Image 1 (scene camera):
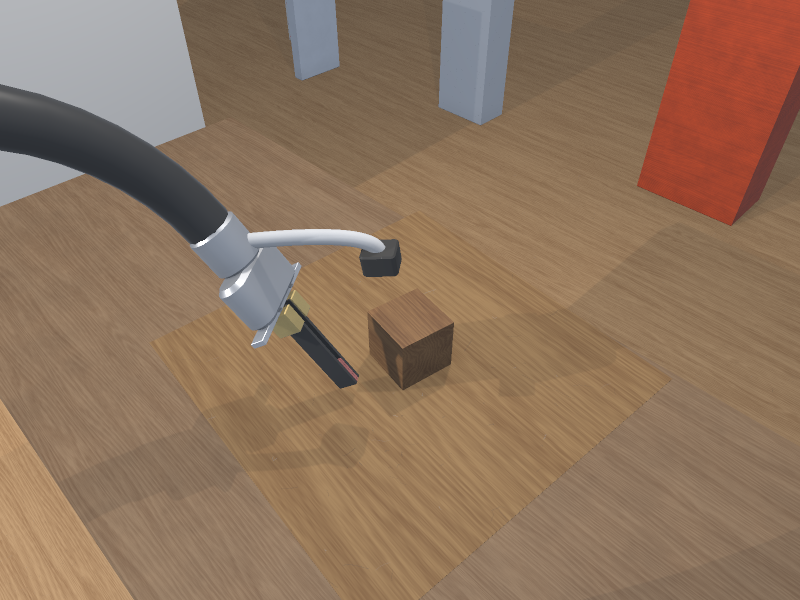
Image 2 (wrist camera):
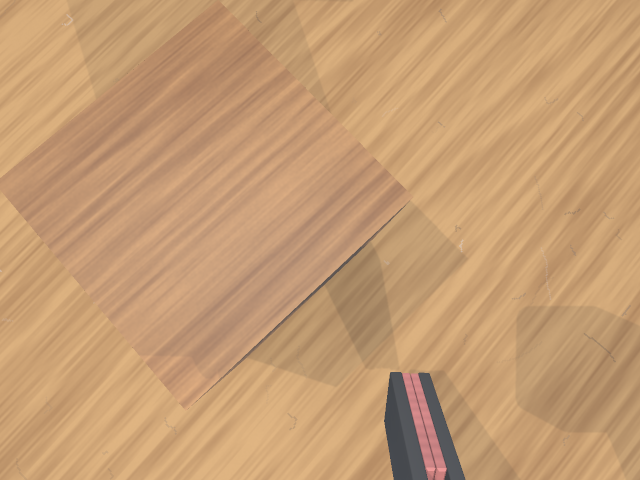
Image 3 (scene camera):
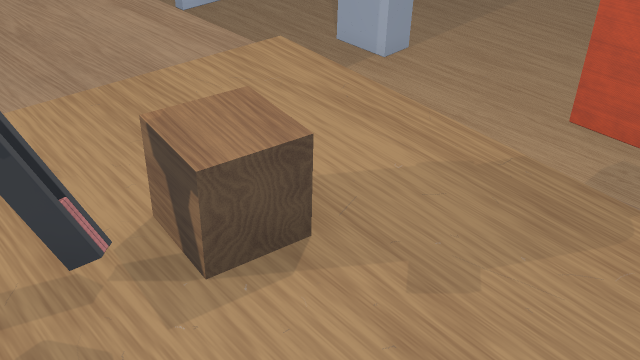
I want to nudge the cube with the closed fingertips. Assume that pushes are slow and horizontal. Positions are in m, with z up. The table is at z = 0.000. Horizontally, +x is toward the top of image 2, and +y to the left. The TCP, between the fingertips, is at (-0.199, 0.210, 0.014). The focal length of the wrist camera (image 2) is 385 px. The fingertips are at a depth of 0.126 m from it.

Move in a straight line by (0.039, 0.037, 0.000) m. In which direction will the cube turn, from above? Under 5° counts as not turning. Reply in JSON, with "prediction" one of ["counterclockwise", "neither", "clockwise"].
{"prediction": "neither"}
